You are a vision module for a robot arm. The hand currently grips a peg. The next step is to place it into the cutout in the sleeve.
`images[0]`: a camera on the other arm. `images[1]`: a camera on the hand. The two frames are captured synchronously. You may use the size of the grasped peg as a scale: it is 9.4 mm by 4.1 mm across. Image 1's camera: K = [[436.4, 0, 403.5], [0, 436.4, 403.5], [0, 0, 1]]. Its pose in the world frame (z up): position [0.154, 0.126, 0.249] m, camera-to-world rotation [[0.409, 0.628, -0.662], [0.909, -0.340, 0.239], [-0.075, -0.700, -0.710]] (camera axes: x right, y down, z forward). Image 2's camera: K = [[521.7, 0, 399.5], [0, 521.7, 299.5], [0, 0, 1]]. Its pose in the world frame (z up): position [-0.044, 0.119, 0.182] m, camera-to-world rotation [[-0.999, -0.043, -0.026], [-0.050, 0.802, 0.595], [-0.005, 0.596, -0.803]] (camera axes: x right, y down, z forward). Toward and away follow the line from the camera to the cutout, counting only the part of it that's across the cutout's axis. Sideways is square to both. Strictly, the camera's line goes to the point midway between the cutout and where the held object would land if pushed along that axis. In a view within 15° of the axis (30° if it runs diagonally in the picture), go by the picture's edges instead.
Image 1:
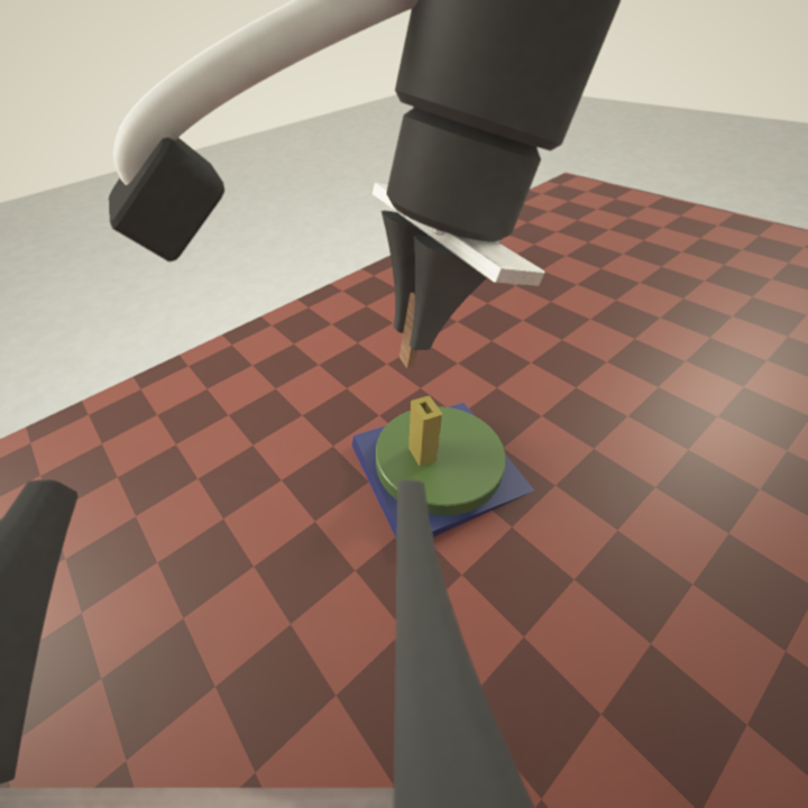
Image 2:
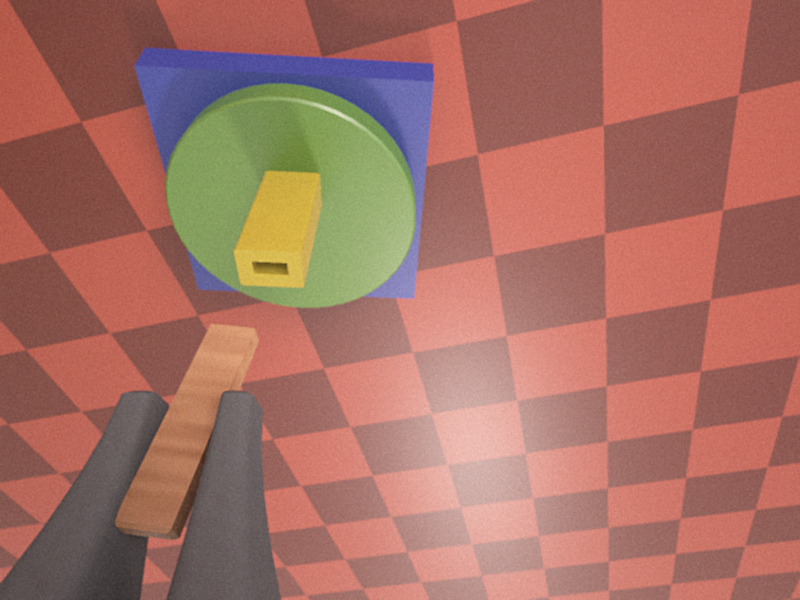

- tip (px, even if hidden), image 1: (406, 362)
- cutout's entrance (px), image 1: (426, 407)
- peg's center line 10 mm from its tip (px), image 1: (409, 348)
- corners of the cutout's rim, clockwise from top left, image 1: (419, 403), (426, 401), (433, 411), (426, 413)
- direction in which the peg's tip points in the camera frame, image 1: [-0.14, 0.67, 0.73]
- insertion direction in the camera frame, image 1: [-0.03, 0.73, 0.68]
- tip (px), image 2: (236, 330)
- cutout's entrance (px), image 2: (269, 269)
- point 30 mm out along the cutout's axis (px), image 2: (245, 350)
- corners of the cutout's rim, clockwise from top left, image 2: (251, 262), (286, 263), (288, 275), (253, 274)
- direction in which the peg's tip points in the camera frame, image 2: [0.13, -0.72, 0.68]
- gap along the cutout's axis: 37 mm
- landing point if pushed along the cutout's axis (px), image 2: (269, 228)
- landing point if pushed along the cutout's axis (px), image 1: (404, 411)
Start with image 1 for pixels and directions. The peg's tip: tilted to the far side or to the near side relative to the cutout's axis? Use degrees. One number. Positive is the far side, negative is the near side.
+4
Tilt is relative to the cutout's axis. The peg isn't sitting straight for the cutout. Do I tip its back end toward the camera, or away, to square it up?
Away
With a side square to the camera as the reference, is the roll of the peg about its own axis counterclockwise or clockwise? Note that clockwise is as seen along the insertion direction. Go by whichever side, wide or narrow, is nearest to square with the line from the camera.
counterclockwise
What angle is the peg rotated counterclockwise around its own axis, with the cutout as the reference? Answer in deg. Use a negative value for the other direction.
+3
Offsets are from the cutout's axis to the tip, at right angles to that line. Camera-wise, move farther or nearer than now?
Farther
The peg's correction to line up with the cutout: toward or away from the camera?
Away
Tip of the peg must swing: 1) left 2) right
2
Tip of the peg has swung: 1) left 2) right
1
